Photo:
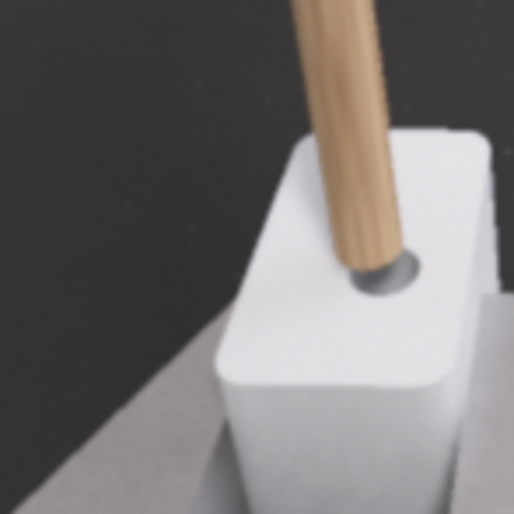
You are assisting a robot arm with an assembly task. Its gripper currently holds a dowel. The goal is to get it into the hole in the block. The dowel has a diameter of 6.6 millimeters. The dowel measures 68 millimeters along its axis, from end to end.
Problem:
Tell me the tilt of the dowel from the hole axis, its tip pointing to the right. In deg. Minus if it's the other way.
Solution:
1
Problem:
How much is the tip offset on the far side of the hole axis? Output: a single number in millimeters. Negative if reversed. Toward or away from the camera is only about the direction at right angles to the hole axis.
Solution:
1.8
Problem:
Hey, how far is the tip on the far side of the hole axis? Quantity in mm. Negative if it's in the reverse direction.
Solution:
1.8
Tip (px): (370, 251)
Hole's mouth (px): (384, 270)
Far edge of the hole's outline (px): (381, 245)
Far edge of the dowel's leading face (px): (367, 233)
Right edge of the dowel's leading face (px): (397, 245)
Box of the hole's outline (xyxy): [347, 244, 421, 297]
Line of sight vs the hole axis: 46°
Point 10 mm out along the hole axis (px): (374, 189)
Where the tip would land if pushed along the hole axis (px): (371, 258)
